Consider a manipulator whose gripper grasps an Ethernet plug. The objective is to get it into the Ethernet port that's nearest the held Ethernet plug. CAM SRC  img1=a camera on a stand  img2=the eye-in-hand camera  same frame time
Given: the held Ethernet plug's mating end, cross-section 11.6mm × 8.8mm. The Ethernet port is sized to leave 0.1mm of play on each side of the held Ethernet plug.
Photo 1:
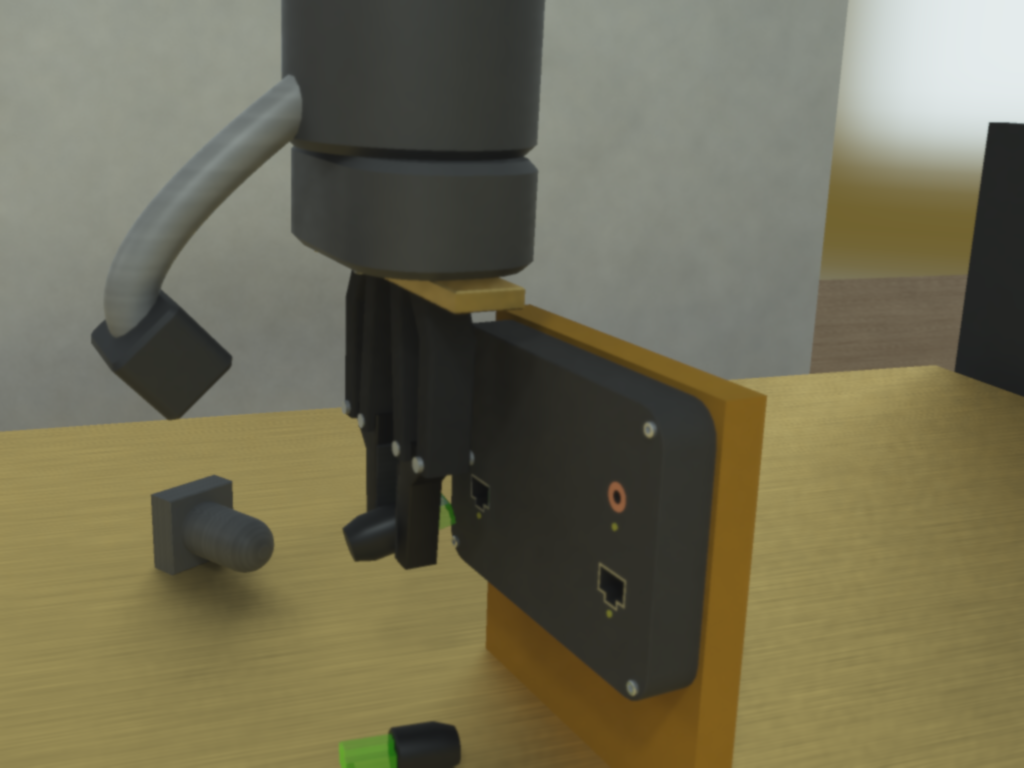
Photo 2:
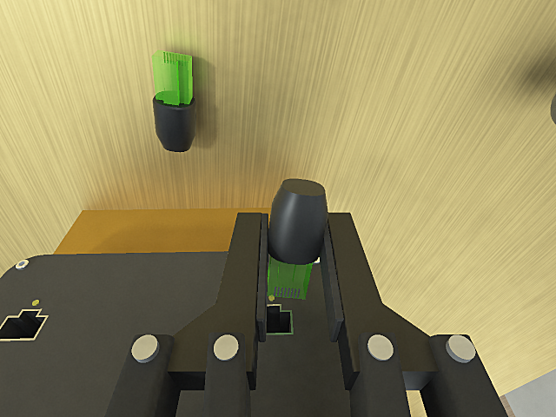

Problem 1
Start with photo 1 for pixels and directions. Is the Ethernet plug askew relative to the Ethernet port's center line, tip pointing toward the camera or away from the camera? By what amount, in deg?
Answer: 14° toward
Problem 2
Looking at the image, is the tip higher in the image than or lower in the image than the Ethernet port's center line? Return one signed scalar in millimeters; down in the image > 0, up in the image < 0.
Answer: 3.3
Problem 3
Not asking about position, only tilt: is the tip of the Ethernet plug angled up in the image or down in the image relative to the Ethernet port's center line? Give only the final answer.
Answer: Up
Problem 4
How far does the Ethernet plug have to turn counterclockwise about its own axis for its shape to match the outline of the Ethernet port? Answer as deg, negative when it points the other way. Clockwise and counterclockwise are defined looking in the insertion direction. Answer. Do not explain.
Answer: 1
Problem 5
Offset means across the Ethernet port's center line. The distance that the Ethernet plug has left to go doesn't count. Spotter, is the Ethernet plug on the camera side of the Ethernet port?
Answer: No
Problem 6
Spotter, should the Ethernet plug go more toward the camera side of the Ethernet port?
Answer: Yes
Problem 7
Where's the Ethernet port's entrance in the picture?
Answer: (480, 491)
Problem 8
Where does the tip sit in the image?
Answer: (448, 506)
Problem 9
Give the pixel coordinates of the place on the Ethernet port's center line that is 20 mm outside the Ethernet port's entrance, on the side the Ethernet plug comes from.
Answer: (424, 500)
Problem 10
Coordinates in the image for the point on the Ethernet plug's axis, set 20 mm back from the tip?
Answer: (391, 528)
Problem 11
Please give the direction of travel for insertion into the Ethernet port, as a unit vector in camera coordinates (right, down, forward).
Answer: [0.88, -0.10, 0.47]
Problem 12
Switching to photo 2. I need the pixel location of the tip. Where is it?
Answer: (285, 290)
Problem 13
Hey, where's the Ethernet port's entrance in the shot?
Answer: (271, 322)
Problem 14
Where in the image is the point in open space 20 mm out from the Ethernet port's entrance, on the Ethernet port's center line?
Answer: (270, 286)
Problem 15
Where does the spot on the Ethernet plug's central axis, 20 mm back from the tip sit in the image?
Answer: (295, 234)
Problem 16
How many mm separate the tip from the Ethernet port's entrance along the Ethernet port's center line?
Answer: 9.3 mm
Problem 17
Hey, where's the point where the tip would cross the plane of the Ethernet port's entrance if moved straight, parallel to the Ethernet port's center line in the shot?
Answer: (284, 306)
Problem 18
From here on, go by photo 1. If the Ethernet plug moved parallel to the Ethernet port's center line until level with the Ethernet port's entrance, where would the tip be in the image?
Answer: (473, 502)
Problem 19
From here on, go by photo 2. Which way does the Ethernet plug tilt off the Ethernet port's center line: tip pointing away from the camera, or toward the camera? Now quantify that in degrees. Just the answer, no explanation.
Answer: 16° toward
